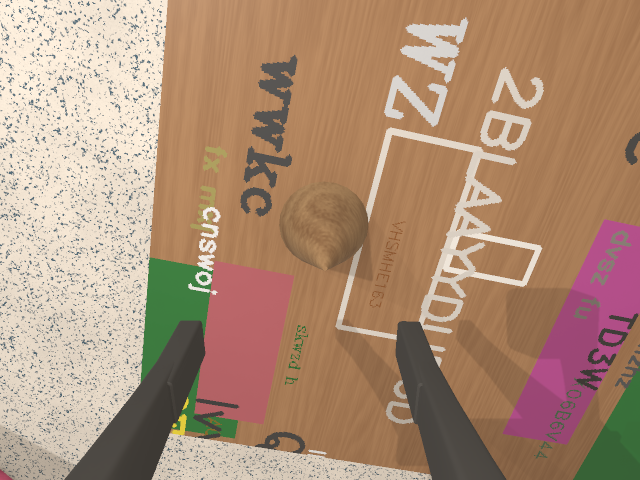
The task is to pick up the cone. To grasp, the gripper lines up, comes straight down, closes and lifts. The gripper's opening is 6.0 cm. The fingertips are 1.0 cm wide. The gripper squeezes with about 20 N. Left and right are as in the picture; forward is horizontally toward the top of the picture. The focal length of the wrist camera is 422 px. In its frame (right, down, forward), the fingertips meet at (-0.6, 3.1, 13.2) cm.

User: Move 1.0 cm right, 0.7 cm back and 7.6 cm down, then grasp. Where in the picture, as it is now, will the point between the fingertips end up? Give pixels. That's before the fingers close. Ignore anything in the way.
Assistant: (328, 259)

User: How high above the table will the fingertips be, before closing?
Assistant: 3.6 cm

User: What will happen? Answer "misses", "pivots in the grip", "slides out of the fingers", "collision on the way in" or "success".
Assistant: success
